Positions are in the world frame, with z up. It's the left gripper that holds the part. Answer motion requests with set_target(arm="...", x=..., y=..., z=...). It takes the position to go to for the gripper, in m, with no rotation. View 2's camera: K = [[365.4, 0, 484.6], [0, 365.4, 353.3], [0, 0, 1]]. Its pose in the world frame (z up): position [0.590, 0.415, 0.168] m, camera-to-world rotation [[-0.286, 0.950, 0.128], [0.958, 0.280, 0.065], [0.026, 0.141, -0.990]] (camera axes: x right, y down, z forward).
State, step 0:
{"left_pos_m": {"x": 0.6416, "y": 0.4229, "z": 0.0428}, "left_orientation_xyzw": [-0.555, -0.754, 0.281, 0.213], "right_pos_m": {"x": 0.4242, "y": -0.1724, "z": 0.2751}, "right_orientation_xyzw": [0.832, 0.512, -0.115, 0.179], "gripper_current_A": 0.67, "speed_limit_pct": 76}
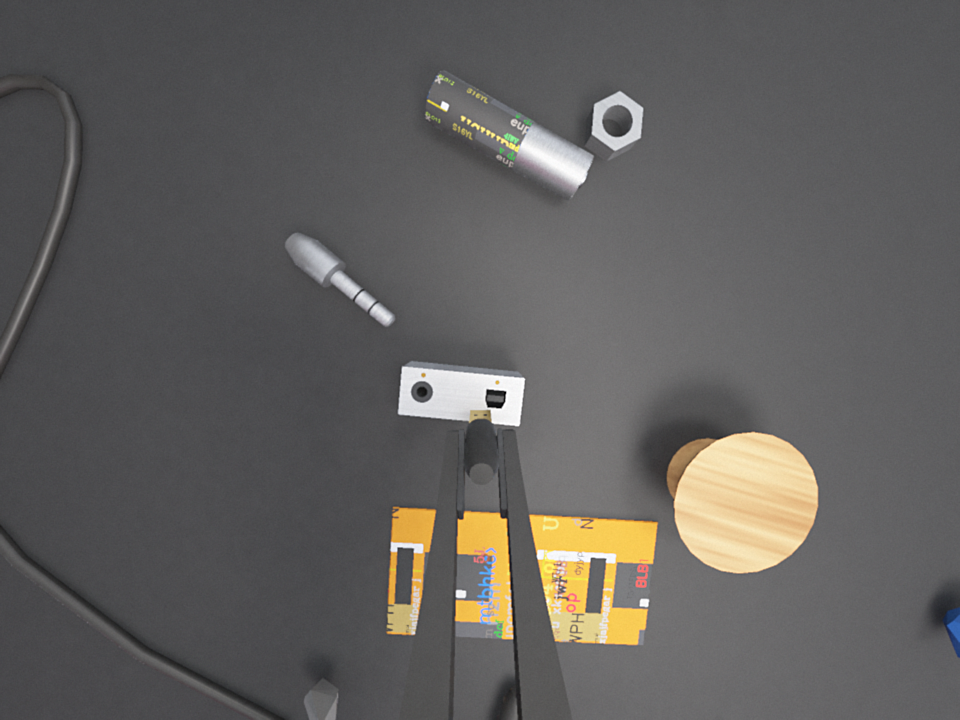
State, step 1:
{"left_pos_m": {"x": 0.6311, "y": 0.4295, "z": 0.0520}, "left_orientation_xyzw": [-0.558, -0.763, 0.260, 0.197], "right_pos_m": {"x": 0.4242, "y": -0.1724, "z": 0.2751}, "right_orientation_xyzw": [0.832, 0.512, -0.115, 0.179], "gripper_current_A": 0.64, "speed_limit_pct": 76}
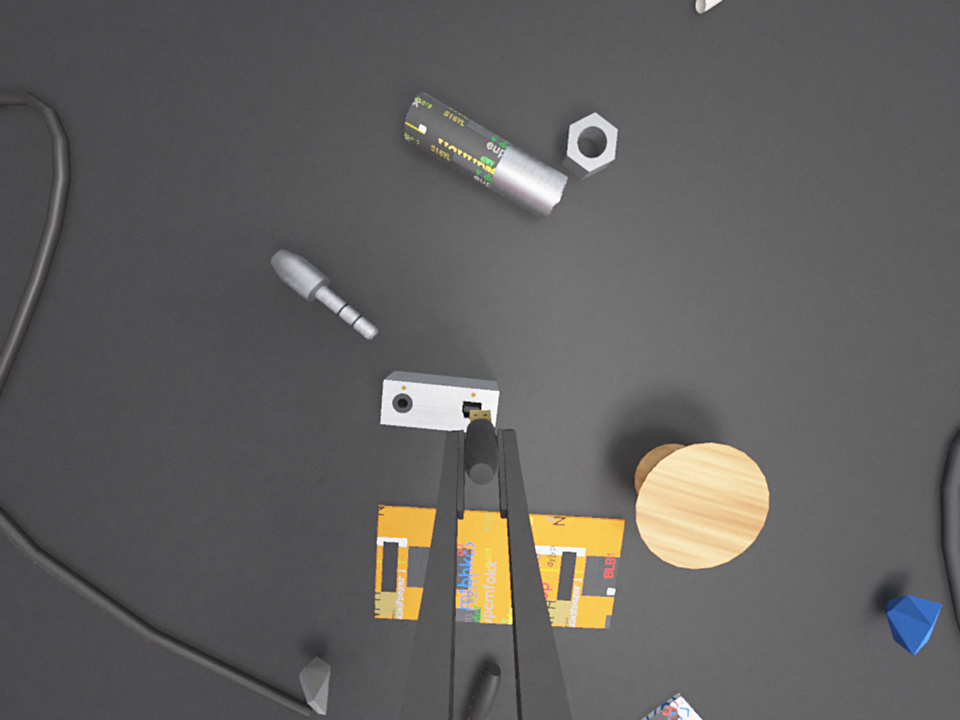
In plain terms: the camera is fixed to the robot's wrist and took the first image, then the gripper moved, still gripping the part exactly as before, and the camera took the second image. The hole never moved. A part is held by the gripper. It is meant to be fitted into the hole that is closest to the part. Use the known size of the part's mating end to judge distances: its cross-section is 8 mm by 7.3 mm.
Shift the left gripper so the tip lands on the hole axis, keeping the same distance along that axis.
set_target(arm="left", x=0.6317, y=0.4260, z=0.0520)
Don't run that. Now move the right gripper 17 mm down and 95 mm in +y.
set_target(arm="right", x=0.4242, y=-0.0774, z=0.2581)
